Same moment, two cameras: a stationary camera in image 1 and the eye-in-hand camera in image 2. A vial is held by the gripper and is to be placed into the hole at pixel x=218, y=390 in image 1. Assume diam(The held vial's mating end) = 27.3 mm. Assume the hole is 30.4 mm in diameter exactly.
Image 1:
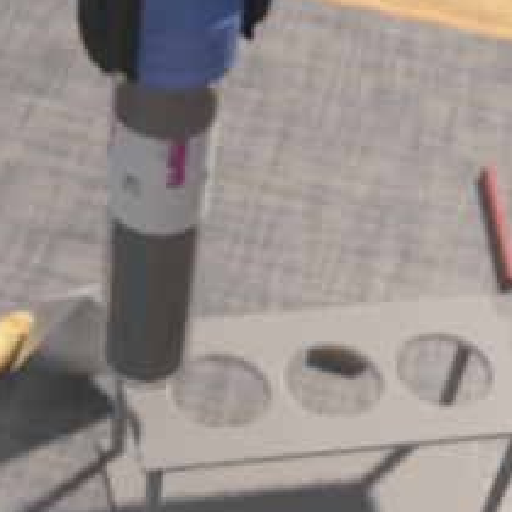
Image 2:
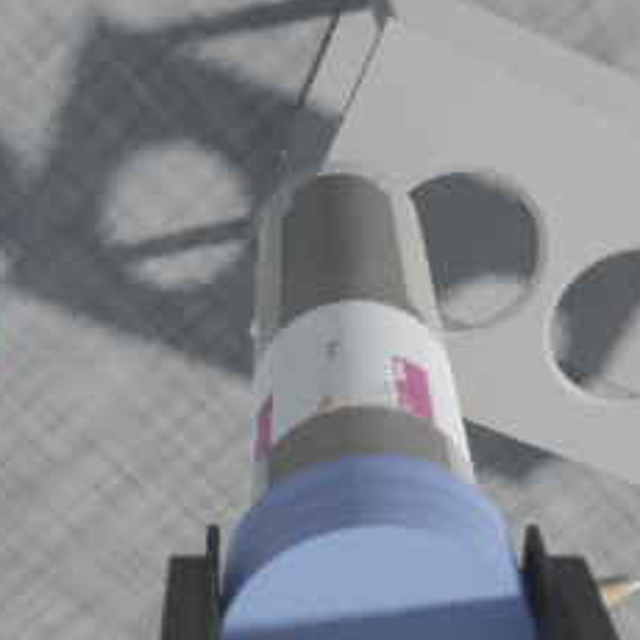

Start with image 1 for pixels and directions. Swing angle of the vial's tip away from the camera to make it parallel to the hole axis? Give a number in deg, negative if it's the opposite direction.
-1

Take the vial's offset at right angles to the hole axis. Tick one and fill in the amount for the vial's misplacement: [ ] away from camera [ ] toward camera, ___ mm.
Toward camera, 7.0 mm

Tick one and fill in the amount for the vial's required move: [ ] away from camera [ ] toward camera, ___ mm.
Away from camera, 7.0 mm

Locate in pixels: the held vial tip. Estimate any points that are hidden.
(144, 358)

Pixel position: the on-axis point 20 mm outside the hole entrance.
(225, 344)

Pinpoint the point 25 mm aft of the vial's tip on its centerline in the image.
(149, 296)

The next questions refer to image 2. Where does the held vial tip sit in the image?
(339, 237)

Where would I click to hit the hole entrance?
(457, 256)

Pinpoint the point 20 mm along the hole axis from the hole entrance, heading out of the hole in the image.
(470, 298)

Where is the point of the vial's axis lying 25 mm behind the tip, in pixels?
(344, 295)

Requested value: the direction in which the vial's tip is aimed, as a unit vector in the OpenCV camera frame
[0.02, -0.59, 0.81]

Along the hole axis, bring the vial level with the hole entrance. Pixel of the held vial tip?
(334, 204)

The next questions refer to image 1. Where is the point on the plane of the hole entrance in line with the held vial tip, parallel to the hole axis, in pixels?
(140, 397)

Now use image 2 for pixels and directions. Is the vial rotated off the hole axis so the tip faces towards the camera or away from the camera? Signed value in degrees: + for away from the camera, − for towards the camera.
0
